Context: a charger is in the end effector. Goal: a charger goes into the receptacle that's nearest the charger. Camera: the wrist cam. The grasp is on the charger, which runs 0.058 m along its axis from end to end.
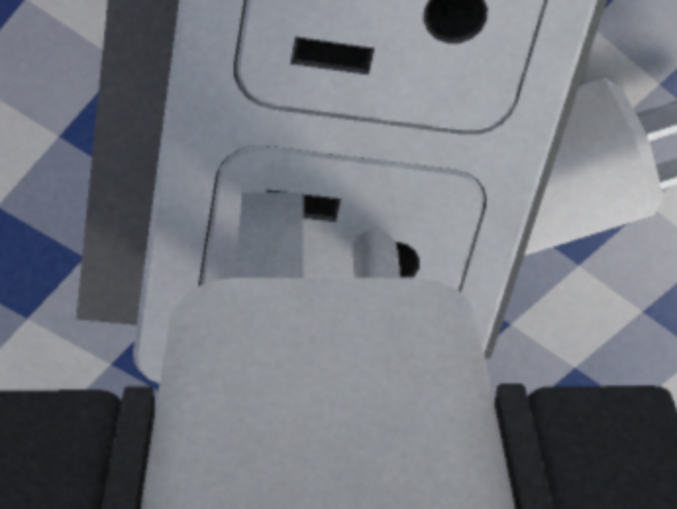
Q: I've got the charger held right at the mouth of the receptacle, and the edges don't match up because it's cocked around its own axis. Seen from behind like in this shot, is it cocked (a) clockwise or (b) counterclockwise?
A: b
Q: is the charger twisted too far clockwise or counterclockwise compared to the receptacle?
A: counterclockwise
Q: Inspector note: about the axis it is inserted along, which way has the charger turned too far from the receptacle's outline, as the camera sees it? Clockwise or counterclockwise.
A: counterclockwise
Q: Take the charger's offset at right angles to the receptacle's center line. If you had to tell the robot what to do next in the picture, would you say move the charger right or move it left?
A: I'd say move it right.
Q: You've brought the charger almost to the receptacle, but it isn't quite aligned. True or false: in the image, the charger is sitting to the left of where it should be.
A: True
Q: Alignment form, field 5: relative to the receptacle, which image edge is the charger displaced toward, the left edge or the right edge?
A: Left edge
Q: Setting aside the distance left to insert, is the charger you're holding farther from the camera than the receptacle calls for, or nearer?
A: Nearer
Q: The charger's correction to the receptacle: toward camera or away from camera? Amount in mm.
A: Away from camera, 2.3 mm.
